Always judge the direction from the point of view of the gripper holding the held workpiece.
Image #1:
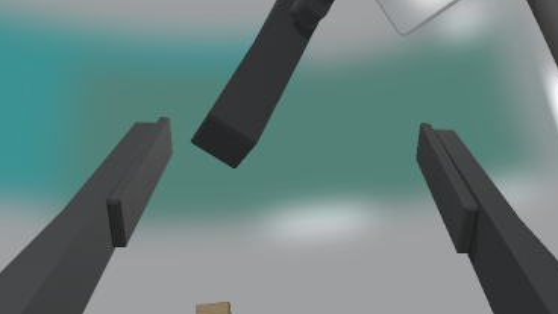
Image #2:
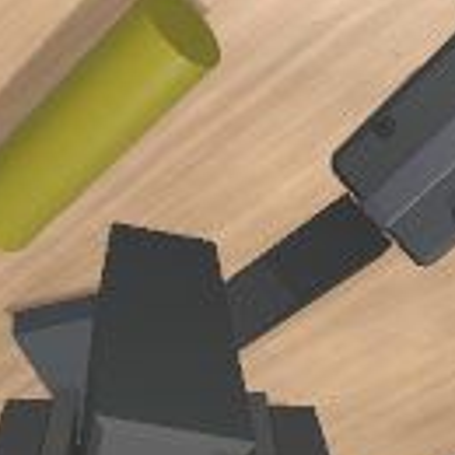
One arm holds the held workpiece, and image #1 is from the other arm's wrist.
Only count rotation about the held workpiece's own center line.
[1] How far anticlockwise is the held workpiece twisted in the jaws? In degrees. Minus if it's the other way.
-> -10

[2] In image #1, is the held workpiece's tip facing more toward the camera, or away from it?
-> Toward

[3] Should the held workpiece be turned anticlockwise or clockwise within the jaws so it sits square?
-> Anticlockwise

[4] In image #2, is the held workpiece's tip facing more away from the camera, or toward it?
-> Away
